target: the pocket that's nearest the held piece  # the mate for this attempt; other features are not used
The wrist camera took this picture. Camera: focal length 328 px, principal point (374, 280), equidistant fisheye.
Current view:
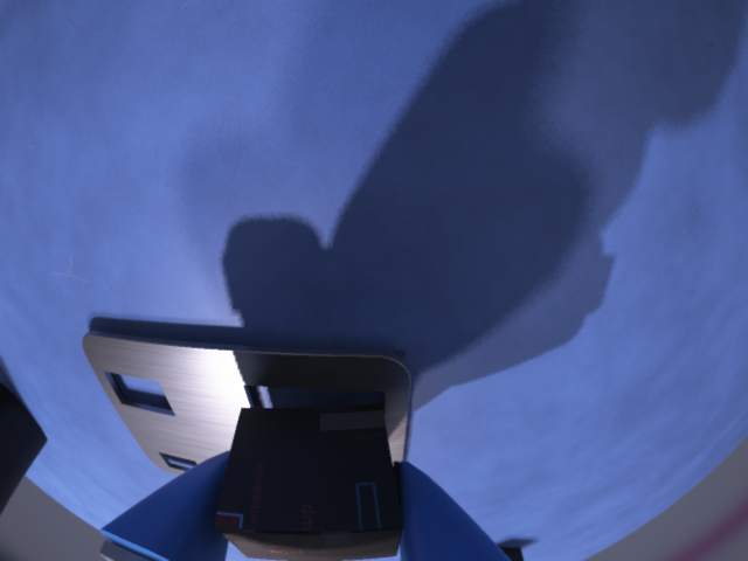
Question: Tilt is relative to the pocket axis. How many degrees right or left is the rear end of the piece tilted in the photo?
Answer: 6° right.

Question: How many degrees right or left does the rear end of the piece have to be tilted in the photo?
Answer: 6° left.

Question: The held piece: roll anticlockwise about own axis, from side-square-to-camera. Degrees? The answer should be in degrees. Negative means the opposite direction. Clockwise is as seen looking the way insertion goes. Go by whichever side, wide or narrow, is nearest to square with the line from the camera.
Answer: 8

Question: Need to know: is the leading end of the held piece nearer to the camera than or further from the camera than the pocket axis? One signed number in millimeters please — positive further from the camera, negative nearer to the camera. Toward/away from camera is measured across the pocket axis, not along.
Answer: 4.6

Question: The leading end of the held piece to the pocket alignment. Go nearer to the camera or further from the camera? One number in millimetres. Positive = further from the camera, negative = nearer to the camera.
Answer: -4.6

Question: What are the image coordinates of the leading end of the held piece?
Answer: (314, 431)

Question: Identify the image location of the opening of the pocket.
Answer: (315, 417)

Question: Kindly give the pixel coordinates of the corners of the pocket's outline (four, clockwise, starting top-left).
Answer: (242, 384), (385, 391), (383, 443), (260, 436)

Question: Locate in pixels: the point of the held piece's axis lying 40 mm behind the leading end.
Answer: (313, 530)

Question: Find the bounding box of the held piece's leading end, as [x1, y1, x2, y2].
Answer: [243, 403, 380, 451]

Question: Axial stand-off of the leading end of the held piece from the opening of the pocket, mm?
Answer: 3.0 mm

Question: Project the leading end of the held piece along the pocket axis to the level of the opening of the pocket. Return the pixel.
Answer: (315, 425)
